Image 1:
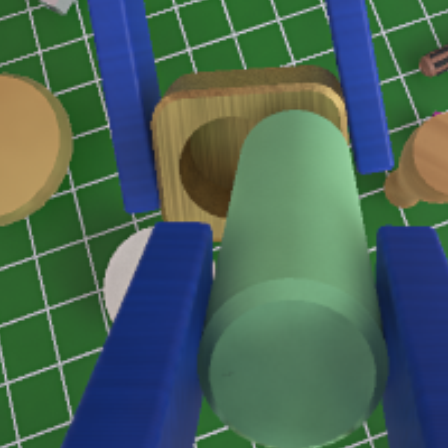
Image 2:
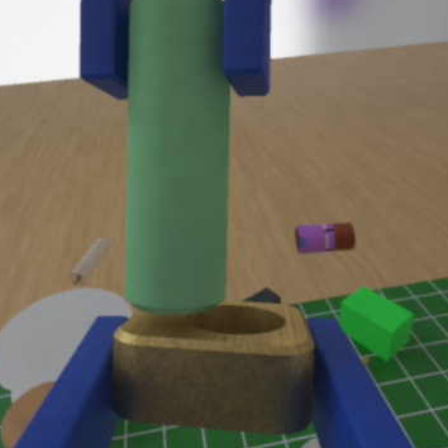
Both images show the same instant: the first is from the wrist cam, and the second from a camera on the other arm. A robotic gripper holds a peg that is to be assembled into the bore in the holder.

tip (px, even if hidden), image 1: (295,160)
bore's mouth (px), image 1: (233,168)
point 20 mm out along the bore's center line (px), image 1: (223,204)
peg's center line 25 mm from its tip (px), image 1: (294,206)
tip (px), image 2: (176,302)
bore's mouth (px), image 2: (235,318)
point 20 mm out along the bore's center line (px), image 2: (237,242)
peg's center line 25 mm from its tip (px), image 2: (177,206)
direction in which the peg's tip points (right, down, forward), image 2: [-0.02, 1.00, 0.02]
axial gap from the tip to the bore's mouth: 3.9 mm
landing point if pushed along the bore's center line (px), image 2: (175,317)
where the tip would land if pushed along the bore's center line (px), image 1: (295,154)
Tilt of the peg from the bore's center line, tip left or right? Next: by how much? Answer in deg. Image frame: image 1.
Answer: 0.7° left
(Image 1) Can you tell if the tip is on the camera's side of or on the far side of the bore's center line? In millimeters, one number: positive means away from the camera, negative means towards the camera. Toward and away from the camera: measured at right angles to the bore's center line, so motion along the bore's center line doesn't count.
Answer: -6.1
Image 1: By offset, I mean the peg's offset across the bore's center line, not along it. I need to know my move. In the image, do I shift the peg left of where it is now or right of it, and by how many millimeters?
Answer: Left of it, 14.4 mm
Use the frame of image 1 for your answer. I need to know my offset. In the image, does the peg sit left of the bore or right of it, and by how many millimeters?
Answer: Right of it, 14.4 mm
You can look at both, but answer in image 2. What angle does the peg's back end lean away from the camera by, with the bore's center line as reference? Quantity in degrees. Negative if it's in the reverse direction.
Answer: +0.1
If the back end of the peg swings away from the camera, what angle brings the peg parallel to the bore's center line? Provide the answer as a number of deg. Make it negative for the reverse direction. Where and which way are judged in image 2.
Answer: -0.1
